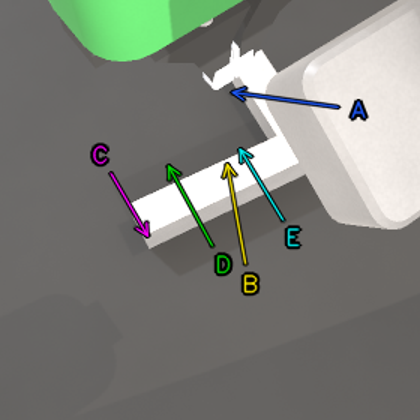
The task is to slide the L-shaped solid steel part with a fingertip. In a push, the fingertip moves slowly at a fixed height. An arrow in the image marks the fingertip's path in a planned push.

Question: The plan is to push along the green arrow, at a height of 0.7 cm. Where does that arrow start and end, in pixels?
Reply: From (212, 245) to (168, 166)

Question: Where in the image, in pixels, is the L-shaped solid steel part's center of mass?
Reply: (244, 154)

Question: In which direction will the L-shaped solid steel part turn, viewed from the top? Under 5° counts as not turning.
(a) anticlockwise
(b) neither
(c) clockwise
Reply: c
